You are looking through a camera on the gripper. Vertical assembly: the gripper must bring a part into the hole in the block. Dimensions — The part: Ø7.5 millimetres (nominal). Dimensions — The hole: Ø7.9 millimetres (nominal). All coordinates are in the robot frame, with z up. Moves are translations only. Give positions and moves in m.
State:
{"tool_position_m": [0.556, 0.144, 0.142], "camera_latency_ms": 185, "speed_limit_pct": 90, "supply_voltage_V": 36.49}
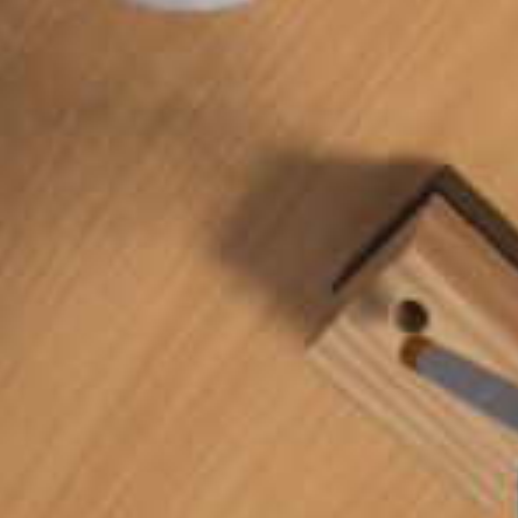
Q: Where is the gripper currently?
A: [0.556, 0.144, 0.142]
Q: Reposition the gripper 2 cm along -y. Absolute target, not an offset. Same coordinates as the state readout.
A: [0.556, 0.124, 0.142]
